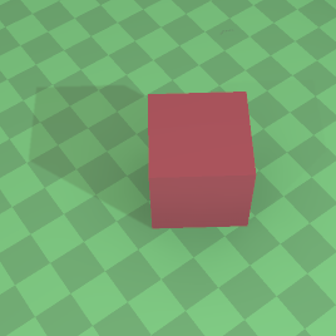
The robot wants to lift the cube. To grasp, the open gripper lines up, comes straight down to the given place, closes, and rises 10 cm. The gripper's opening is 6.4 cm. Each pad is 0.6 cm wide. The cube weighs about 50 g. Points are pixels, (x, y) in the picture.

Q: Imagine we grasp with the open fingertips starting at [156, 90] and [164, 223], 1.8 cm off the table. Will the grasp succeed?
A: Yes
